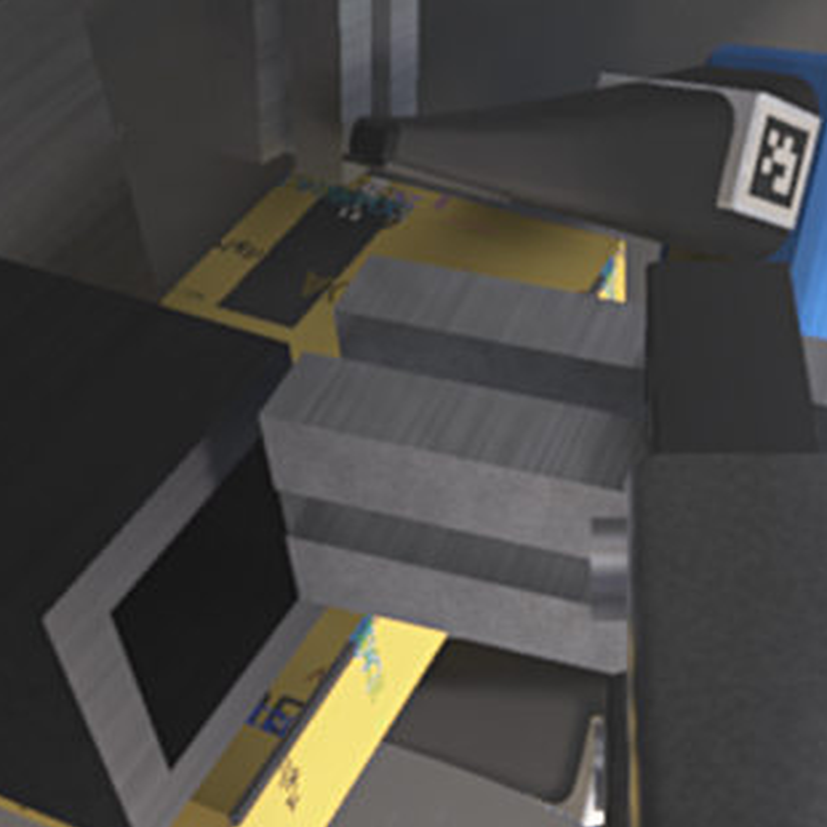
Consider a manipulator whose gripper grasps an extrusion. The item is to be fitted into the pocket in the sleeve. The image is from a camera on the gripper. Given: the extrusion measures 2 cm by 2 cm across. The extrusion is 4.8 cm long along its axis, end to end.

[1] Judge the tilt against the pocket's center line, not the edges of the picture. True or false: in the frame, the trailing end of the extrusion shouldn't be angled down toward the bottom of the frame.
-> False

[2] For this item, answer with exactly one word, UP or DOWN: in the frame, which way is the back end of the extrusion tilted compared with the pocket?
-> UP

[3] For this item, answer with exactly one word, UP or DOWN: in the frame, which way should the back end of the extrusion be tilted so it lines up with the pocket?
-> DOWN

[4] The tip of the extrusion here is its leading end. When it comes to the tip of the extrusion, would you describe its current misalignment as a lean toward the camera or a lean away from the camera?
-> Toward

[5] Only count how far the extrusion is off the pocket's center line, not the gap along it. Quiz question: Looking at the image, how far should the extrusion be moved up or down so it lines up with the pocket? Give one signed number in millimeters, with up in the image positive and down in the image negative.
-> -16 mm

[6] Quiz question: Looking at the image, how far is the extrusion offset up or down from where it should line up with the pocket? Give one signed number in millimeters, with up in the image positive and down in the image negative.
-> +16 mm

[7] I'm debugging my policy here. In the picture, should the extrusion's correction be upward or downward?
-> Downward
